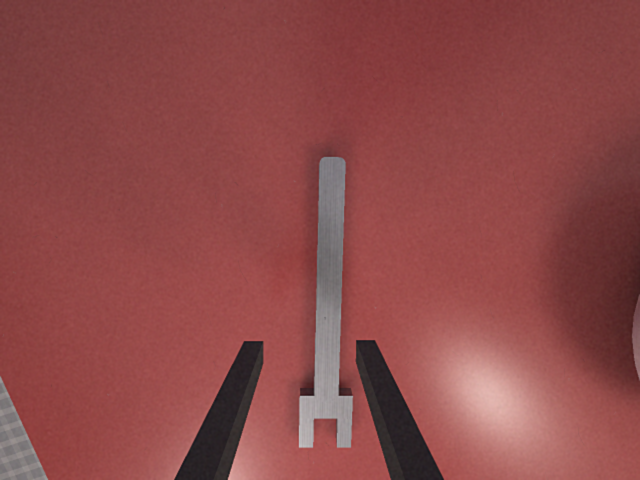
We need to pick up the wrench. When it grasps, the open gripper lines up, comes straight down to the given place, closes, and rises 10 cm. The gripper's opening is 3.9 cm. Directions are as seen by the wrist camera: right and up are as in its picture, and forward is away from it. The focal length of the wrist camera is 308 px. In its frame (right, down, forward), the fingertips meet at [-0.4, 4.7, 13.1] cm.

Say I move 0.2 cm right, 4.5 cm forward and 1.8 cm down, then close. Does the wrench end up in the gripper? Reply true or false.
true
